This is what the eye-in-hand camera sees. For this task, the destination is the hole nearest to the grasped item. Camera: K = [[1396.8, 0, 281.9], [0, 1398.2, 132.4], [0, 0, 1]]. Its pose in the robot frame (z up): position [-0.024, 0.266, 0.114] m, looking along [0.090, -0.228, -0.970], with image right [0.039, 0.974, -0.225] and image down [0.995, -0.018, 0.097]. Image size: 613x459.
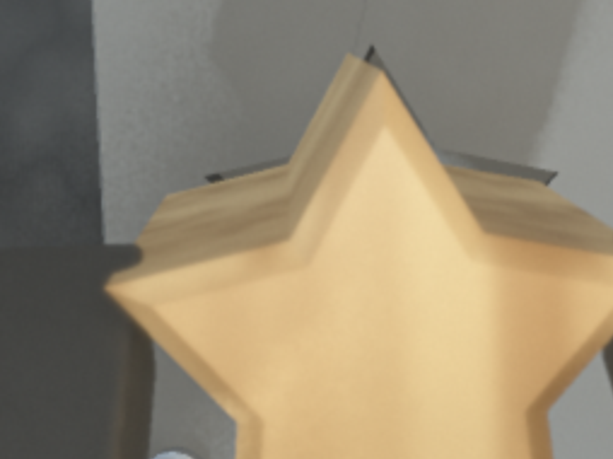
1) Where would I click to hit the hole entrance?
[378, 232]
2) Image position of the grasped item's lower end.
[353, 245]
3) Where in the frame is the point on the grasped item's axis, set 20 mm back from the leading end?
[371, 302]
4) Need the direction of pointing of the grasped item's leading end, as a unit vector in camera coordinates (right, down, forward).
[0.00, -0.08, 1.00]
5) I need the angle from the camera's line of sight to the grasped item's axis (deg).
10 deg
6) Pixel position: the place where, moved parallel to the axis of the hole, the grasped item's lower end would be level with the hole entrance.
[366, 233]
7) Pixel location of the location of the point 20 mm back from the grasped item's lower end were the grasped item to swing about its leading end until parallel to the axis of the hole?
[292, 306]
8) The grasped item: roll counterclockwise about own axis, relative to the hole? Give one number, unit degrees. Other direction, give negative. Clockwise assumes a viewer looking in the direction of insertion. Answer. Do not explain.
0
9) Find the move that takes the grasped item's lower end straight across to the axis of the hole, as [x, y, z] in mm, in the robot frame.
[-0.1, 0.9, 0.0]
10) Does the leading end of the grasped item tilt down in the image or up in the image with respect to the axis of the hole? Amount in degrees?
down, 1 deg
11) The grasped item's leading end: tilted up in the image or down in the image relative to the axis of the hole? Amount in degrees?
down, 1 deg
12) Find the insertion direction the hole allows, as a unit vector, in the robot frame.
[0.00, 0.00, -1.00]
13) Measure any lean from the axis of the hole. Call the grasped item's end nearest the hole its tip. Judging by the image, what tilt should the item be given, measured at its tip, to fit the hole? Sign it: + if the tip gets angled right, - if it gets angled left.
13°
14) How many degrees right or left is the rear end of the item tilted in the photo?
13° right.
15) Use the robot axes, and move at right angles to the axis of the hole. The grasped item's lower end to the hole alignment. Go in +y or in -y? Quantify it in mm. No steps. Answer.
+y, 1 mm
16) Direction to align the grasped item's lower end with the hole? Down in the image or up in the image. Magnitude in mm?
0 mm
